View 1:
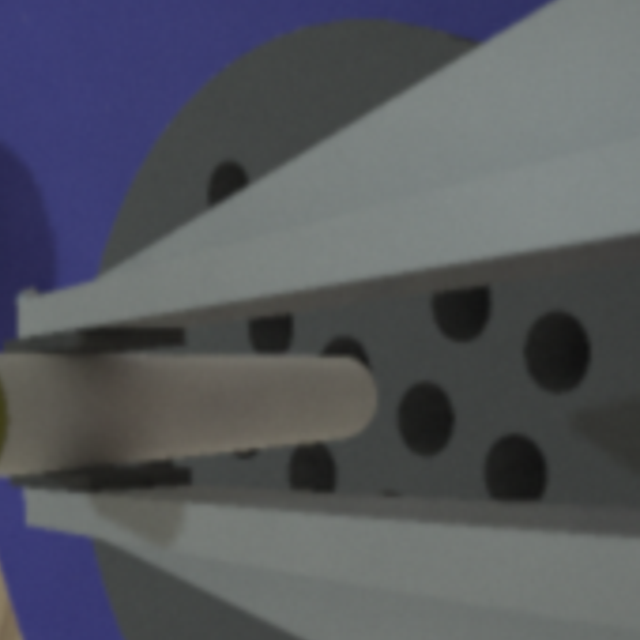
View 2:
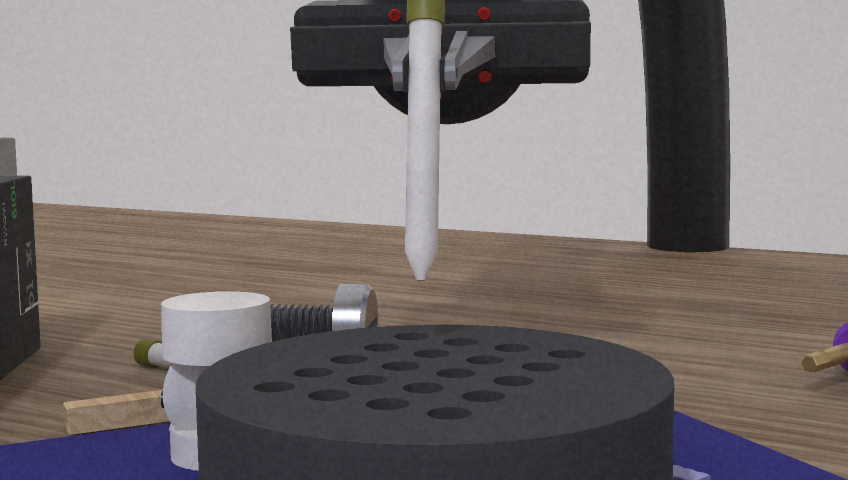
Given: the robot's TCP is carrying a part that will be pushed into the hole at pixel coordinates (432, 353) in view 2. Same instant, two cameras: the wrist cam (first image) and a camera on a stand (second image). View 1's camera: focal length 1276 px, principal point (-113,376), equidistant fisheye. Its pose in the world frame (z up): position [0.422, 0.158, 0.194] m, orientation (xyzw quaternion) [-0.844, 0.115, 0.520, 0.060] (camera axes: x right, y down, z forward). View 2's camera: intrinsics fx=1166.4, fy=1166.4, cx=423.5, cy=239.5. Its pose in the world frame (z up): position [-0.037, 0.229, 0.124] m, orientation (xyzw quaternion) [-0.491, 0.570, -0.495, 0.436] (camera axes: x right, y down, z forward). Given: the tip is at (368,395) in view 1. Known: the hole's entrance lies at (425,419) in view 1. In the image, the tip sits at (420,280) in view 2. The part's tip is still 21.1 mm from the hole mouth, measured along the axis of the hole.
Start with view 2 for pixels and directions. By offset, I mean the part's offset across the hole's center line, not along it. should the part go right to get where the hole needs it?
yes
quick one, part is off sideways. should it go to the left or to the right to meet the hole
to the right
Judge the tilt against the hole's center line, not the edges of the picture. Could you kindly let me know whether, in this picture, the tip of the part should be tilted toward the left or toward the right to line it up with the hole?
The tip should be tilted toward the right.
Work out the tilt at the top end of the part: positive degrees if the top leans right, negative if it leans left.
+1.6°
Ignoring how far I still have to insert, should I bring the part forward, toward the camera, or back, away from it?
I should bring it forward.
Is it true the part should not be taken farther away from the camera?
Yes
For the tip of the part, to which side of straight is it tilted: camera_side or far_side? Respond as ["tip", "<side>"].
["tip", "camera_side"]
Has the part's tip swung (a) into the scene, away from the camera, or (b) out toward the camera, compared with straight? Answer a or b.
b
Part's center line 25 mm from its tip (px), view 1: (283,400)
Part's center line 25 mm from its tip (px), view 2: (422,200)
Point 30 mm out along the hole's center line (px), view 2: (431,255)
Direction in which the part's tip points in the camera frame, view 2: [-0.02, 0.98, -0.18]
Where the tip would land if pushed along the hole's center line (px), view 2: (421,348)
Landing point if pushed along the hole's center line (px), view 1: (463,391)
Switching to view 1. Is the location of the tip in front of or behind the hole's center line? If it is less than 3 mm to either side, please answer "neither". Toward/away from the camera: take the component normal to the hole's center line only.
In front
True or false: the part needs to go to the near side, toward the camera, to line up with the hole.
False
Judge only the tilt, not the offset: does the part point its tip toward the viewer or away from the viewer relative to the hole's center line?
Away
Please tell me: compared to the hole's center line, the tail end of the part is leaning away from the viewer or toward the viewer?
Toward
